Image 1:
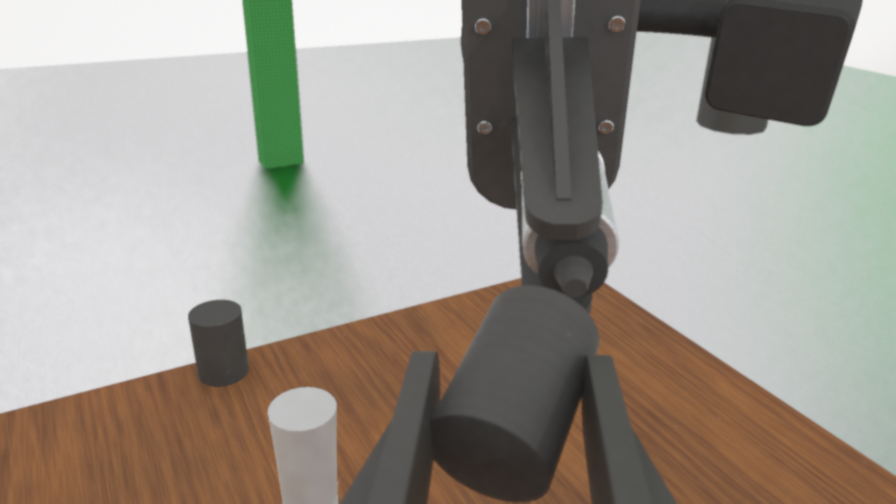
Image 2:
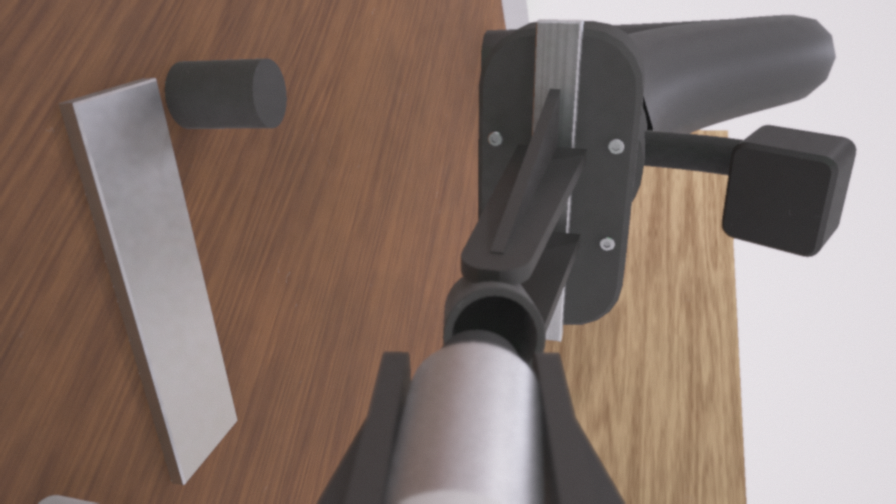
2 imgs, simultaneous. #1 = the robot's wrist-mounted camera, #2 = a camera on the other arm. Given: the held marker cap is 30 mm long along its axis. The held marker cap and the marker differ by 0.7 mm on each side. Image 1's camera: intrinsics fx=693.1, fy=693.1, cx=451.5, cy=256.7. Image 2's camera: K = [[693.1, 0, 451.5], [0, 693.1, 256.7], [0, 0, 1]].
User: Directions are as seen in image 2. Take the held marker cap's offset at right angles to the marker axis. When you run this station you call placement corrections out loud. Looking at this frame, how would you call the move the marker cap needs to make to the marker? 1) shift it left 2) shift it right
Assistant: 1

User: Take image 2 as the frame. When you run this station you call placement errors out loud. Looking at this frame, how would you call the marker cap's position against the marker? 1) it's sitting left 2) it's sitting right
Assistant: 2

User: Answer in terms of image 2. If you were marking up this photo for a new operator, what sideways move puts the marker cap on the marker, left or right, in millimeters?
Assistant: Left, 2.5 mm

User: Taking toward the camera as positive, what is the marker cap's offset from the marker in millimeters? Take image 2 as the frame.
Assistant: -6.6 mm

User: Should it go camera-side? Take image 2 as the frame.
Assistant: Yes.

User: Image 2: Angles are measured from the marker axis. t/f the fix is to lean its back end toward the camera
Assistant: true

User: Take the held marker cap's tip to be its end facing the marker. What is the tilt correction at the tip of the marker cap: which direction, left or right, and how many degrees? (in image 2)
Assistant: Left, 4°

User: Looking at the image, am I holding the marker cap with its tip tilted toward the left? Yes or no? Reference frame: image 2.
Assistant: No
